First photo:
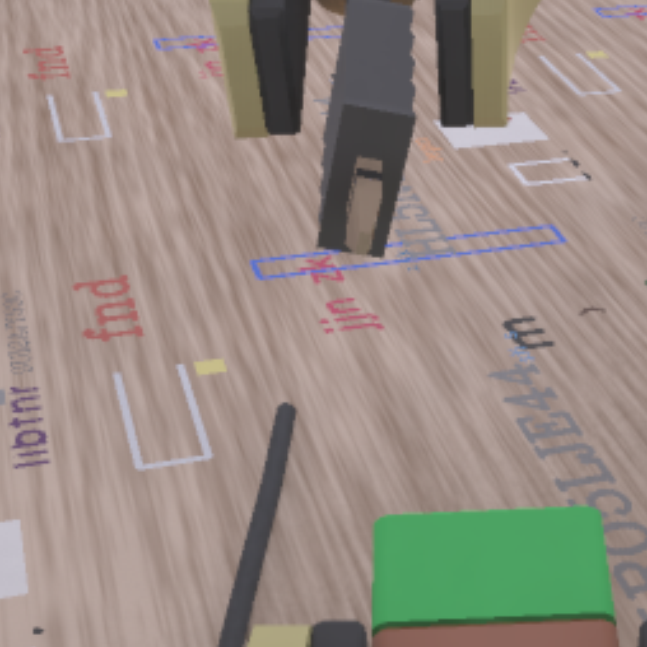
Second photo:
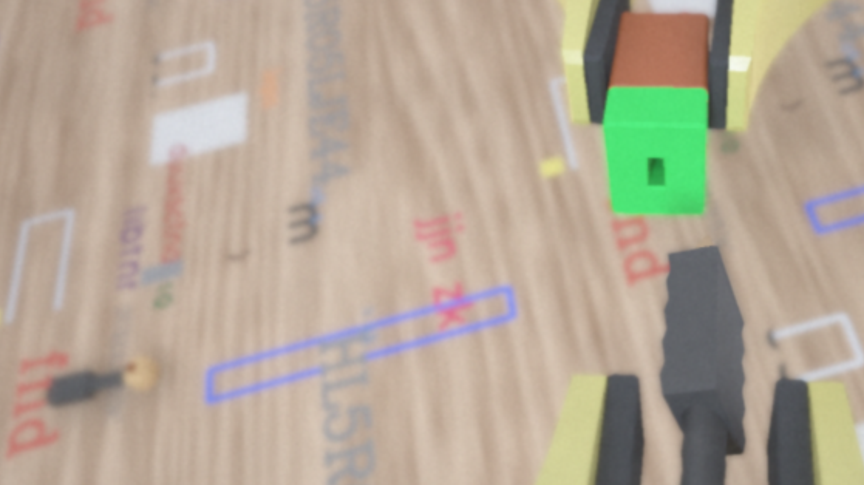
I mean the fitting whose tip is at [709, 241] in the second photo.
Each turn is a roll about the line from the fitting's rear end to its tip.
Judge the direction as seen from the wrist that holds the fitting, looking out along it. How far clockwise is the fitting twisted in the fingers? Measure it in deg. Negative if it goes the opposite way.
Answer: -15
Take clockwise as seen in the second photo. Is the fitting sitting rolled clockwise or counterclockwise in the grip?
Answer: Counterclockwise
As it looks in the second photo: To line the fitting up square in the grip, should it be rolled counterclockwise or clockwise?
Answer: Clockwise
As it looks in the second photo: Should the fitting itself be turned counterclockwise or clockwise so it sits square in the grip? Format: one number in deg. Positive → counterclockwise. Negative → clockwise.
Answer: -15
